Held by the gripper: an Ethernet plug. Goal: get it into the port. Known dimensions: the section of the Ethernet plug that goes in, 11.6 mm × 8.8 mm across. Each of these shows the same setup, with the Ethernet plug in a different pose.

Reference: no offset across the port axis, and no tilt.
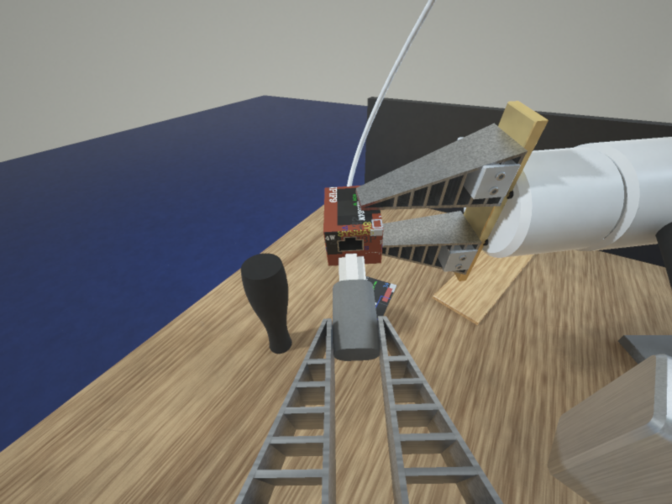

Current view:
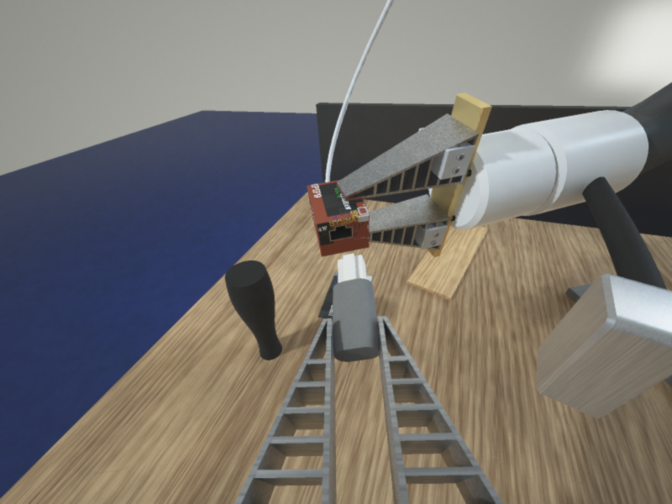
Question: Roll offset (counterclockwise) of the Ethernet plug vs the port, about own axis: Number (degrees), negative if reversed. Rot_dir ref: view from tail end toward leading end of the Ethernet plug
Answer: 14.4
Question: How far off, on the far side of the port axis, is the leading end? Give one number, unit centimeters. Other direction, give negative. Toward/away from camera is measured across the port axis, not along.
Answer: -0.43
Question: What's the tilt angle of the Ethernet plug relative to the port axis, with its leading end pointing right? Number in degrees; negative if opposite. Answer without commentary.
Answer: 11.0
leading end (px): (351, 261)
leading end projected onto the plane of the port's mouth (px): (340, 227)
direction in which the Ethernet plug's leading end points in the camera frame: [-0.01, -0.73, 0.68]

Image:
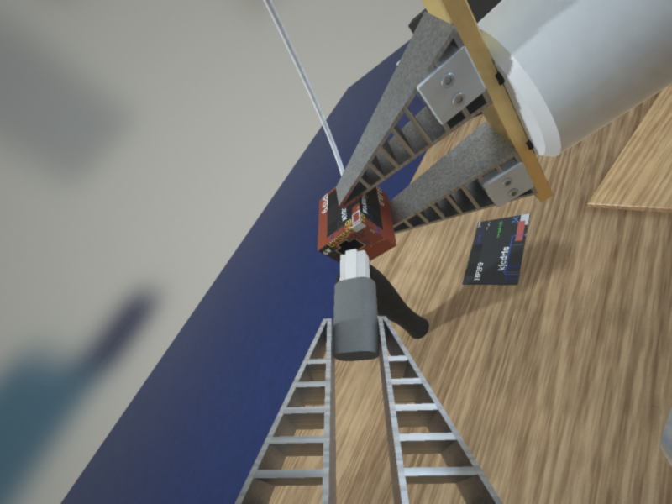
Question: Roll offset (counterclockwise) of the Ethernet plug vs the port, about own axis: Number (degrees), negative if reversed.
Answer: -24.4
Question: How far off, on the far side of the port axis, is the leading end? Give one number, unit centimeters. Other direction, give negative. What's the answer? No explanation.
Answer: -0.08
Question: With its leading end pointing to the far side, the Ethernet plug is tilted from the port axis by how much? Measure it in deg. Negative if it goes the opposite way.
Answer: -2.1
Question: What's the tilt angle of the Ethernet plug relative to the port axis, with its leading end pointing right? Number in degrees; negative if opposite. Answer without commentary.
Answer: 2.4
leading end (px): (354, 256)
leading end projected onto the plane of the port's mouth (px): (354, 246)
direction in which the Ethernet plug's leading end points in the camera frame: [0.03, -0.81, 0.59]

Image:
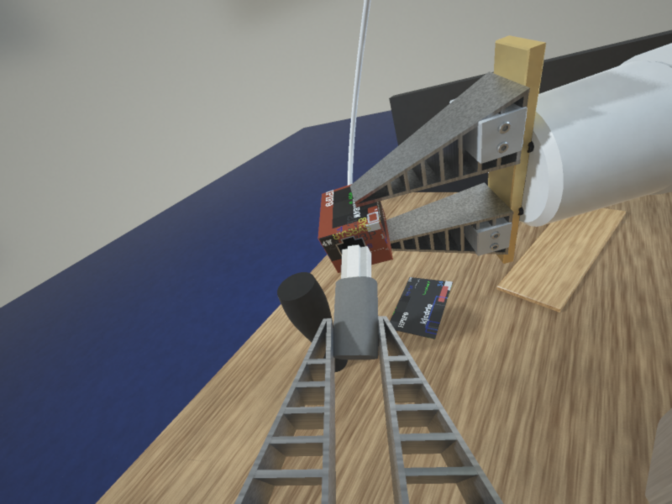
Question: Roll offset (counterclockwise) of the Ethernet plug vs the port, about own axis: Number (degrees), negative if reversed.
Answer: -2.1
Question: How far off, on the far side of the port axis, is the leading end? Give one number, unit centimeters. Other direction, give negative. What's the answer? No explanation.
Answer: -0.07
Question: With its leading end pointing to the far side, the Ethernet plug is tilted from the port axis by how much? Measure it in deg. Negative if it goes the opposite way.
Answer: -17.1
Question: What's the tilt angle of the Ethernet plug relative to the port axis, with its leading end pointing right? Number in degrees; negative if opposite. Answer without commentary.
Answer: 3.3
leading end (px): (356, 251)
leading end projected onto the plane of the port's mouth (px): (356, 245)
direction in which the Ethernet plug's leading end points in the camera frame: [0.05, -0.88, 0.47]

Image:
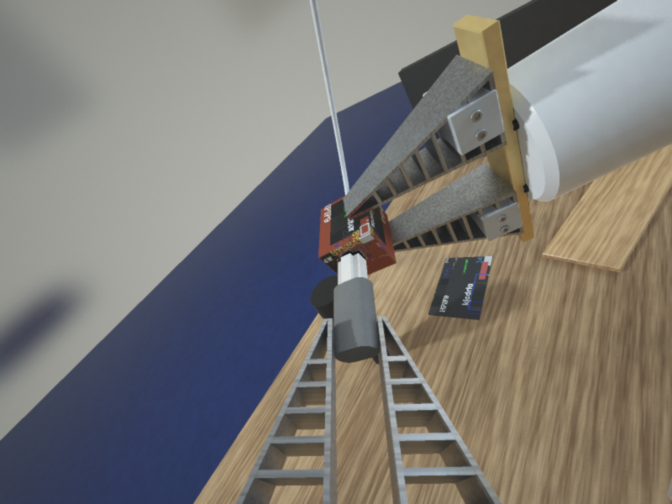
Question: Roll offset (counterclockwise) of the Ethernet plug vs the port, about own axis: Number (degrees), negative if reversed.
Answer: 0.0
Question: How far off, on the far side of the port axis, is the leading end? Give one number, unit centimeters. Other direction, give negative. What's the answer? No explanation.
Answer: -0.01
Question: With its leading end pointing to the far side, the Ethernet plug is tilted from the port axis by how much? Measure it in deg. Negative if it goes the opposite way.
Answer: 0.0
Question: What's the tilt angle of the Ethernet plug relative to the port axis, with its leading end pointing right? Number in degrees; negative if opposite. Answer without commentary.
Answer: 0.2
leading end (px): (351, 261)
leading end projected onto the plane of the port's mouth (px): (351, 259)
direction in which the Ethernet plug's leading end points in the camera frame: [0.00, -0.73, 0.68]

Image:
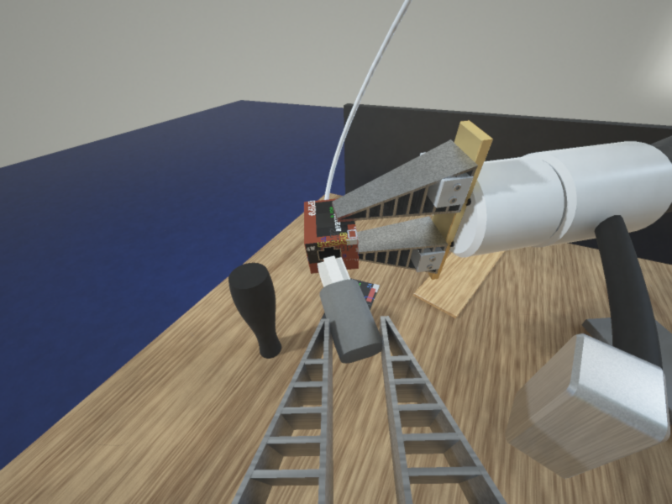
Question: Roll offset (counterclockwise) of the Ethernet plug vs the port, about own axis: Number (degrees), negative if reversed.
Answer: -0.7
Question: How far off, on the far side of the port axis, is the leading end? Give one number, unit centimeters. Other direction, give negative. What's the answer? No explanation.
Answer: -1.33
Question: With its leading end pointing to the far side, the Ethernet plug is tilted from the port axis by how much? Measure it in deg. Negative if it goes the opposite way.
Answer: 0.4
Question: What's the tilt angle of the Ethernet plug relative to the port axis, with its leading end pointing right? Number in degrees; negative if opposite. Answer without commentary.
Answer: -11.6
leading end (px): (329, 264)
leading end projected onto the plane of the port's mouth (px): (327, 237)
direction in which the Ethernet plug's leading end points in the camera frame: [-0.28, -0.69, 0.67]
